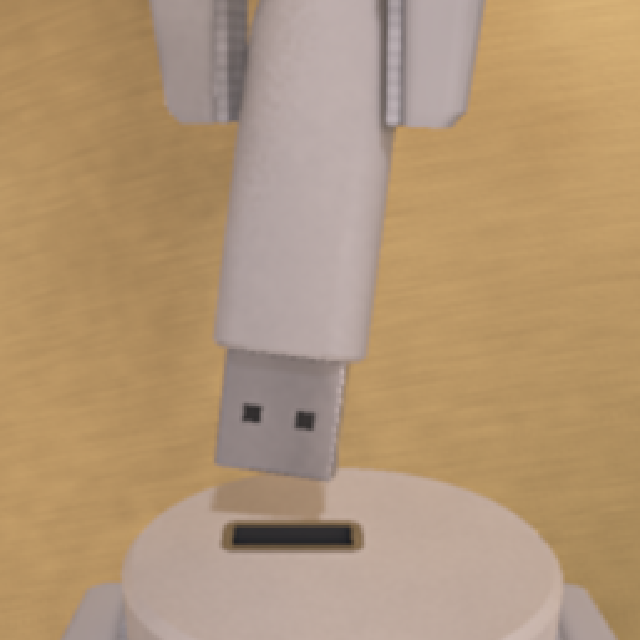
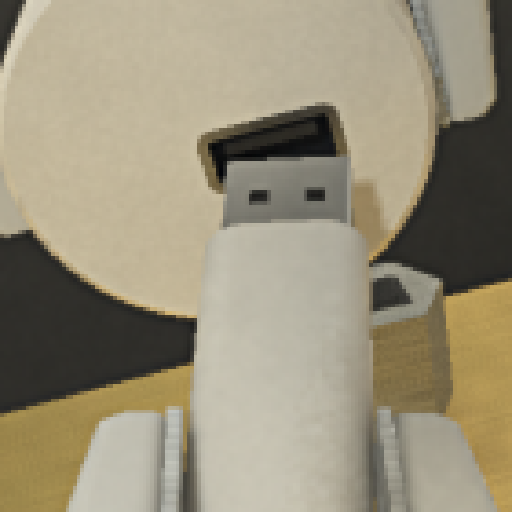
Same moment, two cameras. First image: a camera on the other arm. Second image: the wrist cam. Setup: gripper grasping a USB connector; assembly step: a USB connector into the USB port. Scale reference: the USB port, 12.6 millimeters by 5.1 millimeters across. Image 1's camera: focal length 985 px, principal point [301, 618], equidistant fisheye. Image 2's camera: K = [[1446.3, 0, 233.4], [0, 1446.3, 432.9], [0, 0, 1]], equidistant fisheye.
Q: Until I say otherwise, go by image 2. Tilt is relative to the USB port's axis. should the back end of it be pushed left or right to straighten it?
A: right
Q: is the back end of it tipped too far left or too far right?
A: left
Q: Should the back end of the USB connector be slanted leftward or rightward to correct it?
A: It should be slanted rightward.
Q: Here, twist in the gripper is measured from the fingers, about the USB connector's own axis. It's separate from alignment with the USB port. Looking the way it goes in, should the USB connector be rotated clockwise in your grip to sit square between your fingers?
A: Yes
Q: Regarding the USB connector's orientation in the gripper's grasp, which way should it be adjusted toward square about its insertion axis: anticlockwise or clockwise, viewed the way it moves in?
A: Clockwise
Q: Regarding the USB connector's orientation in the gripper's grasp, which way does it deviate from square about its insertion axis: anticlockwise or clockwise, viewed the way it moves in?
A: Anticlockwise
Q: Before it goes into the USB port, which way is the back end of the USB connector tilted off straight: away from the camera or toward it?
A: The back end is tilted 14° away from the camera.
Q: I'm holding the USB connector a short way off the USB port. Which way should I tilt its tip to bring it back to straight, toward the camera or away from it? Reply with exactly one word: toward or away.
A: away
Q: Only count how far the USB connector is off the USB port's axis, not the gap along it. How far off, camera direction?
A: 1 mm too close to the camera.
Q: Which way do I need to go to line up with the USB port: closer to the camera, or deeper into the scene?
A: Deeper into the scene.
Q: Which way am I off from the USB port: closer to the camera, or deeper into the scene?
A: Closer to the camera.
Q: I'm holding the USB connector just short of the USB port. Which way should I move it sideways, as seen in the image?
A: Left.
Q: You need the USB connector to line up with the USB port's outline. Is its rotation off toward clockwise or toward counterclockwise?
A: It's off toward clockwise.
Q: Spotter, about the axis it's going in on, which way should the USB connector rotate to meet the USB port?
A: Counterclockwise
